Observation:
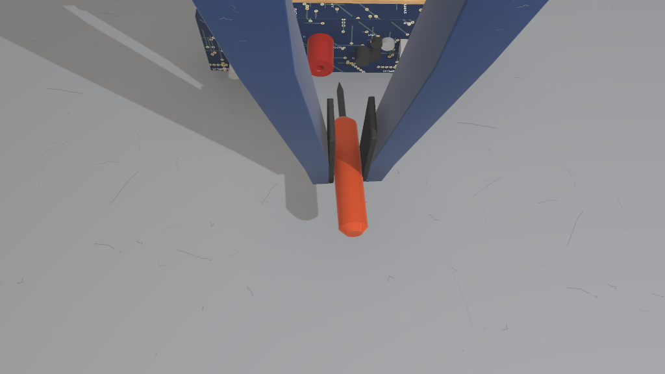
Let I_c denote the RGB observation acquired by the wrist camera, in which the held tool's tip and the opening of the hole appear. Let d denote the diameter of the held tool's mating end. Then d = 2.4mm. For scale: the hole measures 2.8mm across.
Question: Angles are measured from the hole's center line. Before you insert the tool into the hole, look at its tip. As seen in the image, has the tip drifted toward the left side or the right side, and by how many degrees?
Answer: The left side, 5 degrees
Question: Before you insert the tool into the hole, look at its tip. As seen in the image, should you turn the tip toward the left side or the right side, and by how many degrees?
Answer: The right side, 5 degrees
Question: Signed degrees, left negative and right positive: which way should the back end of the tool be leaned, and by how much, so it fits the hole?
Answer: -5°
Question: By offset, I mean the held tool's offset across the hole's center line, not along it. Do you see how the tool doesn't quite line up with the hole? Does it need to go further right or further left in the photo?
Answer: It needs to go further left.
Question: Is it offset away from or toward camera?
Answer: Toward
